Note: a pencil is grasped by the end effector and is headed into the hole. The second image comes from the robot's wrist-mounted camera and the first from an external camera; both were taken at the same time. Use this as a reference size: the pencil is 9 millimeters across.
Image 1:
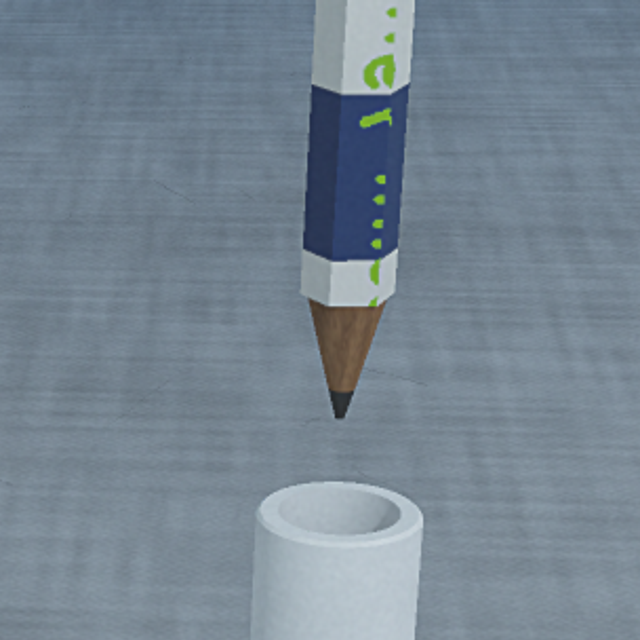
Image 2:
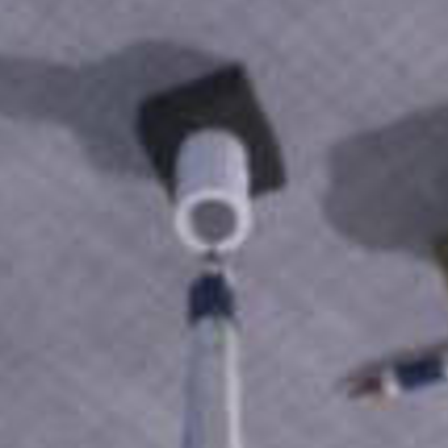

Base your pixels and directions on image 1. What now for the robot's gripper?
It's lined up and straight, so push it straight in.
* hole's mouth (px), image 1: (339, 511)
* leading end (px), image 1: (339, 417)
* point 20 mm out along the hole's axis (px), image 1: (351, 316)
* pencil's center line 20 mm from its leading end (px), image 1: (352, 216)
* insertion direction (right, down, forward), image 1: [0.02, 0.89, 0.46]
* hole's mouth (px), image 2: (211, 222)
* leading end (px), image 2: (211, 247)
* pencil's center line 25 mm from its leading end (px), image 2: (212, 312)
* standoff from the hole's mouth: 10 mm
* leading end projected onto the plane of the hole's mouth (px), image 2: (211, 224)
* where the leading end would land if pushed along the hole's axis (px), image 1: (334, 513)
